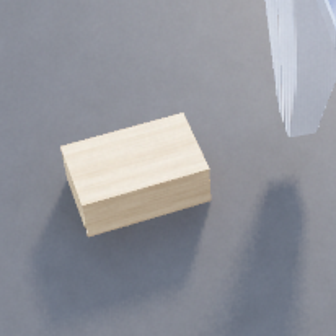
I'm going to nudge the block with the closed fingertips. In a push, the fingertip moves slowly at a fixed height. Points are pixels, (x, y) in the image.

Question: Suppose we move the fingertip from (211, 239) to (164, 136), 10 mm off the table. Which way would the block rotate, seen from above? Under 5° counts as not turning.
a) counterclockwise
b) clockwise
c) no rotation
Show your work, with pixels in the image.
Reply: In the image, it goes mostly up.
The center of mass is at (136, 173). Projected to the push's height, it's at (135, 167).
The push's line passes right of the center of mass.
Pushing up, right of the center of mass, turns it counterclockwise.
Answer: a
